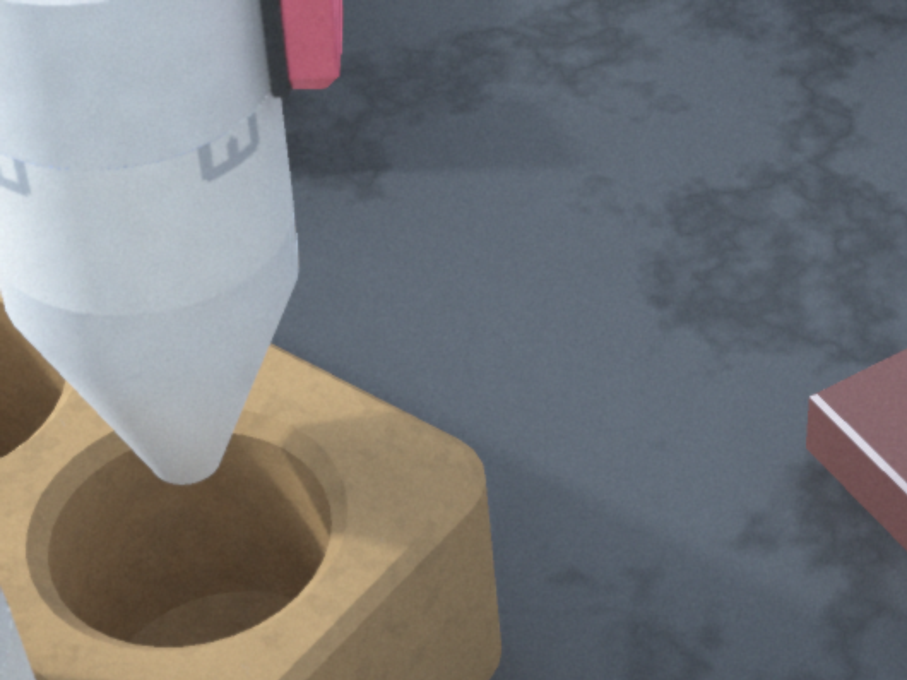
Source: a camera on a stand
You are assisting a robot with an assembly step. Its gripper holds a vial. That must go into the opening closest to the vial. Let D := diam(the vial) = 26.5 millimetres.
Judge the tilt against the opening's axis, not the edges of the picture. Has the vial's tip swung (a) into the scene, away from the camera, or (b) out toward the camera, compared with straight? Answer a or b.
b
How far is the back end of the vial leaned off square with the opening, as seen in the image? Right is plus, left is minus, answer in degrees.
2°
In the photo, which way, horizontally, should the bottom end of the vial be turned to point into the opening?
Right
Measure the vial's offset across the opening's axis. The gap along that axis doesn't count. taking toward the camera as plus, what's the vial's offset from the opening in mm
-7 mm
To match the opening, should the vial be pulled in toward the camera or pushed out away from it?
Pulled in
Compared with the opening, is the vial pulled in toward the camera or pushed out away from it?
Pushed out
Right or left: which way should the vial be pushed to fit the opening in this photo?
It should be pushed to the left.
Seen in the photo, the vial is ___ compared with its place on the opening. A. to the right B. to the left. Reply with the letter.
A
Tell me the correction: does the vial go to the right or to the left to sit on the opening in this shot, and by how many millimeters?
To the left, 1 millimeter
